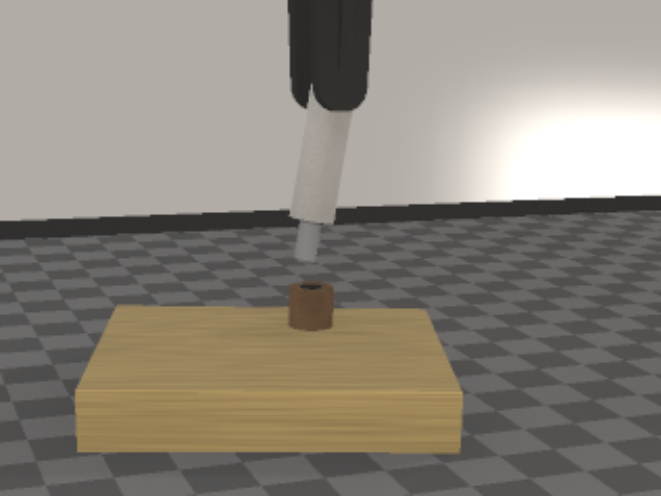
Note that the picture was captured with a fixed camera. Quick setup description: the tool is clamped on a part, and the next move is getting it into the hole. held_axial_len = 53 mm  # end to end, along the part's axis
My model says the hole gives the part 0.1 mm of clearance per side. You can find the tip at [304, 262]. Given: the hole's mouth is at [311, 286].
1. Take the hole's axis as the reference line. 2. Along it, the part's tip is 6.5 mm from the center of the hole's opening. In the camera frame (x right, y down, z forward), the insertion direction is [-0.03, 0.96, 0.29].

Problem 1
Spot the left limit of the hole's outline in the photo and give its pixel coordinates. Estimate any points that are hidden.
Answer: [300, 286]

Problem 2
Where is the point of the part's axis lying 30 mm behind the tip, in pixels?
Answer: [323, 146]

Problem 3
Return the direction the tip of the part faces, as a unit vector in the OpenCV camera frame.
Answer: [-0.18, 0.97, 0.17]

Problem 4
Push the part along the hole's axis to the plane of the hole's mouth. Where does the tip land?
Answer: [303, 286]

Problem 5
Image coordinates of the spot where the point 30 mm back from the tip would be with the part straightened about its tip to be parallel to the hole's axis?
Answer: [305, 145]

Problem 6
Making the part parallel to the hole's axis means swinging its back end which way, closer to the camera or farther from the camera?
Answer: closer

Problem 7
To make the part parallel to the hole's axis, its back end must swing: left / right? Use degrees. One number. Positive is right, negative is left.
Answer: -9

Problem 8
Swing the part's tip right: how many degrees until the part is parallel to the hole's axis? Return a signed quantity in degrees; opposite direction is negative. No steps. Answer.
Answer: 9

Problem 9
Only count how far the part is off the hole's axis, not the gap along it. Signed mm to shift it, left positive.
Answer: -2 mm

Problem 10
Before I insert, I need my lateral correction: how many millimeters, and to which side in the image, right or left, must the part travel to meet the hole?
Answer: 2 mm, right
